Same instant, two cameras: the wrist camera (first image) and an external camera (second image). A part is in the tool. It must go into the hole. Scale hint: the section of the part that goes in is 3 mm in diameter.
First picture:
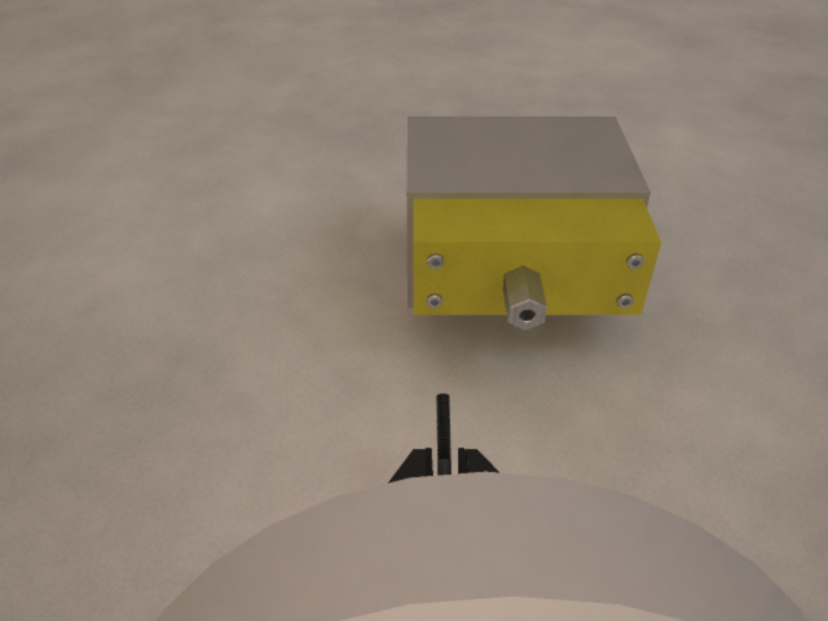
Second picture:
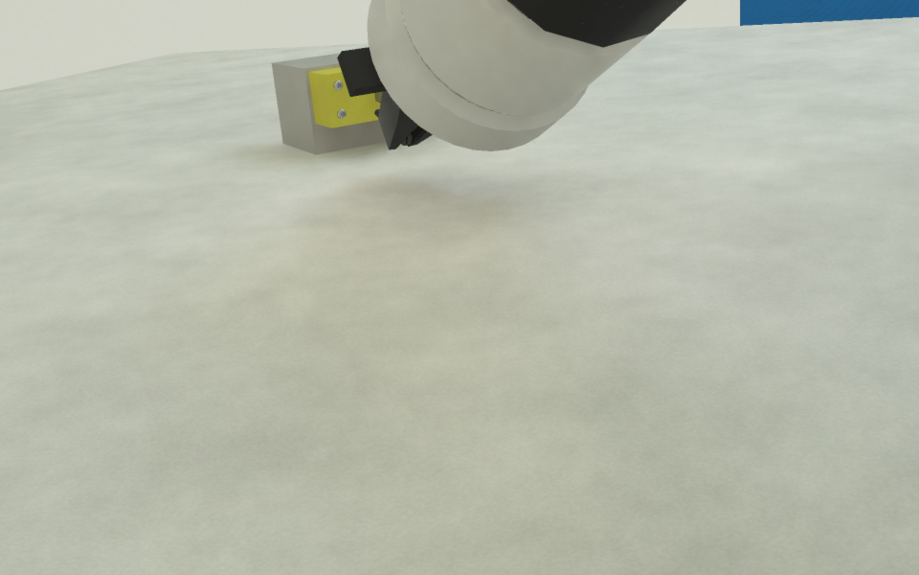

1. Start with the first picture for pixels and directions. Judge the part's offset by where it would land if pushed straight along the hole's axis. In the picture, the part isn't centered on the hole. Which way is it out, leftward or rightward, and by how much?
Leftward, 21 mm
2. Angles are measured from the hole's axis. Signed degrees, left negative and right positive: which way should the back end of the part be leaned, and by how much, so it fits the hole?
+3°
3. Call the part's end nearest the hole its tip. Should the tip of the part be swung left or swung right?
It should be swung left.
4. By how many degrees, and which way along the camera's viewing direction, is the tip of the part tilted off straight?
19° toward the camera
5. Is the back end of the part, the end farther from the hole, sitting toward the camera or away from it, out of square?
Away from it
